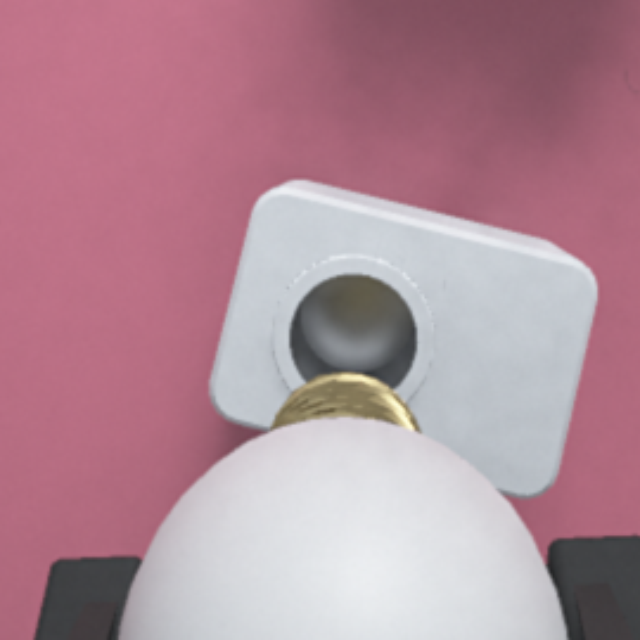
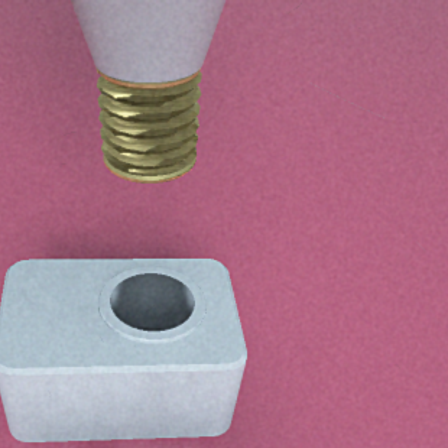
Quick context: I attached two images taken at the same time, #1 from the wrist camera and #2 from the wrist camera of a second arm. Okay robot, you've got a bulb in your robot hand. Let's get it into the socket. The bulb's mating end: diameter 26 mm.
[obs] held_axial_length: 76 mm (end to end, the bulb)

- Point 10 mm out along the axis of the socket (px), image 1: [351, 349]
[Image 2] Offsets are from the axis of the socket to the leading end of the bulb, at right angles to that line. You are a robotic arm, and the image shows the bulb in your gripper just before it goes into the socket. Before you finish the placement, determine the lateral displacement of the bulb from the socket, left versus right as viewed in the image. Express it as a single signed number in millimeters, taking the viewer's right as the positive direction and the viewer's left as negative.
-2.8 mm
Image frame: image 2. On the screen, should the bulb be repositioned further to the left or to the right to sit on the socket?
It should be repositioned further to the right.
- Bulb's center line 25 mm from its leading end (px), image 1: [344, 521]
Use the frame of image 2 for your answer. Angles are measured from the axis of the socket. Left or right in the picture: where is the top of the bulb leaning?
Left
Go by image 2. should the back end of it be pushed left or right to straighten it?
right
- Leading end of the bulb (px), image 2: [149, 160]
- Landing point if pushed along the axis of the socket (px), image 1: [354, 375]
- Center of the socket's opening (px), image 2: [152, 300]
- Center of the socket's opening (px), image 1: [353, 338]
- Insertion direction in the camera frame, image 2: [-0.05, 0.67, 0.74]
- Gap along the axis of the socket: 4.52 cm
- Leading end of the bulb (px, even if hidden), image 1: [345, 450]
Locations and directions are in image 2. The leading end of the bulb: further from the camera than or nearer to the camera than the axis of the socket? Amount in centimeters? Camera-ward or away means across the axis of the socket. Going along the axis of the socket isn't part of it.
0.72 cm further
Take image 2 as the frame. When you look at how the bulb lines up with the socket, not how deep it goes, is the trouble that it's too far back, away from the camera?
Yes
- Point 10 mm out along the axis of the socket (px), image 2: [153, 277]
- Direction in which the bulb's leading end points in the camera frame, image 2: [0.00, 0.68, 0.73]
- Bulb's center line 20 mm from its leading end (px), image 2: [149, 85]
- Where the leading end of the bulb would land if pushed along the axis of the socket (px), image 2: [144, 285]
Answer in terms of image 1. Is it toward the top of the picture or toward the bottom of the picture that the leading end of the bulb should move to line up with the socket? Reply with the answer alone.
Up
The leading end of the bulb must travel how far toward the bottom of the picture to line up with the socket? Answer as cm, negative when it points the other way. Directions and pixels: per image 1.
-0.77
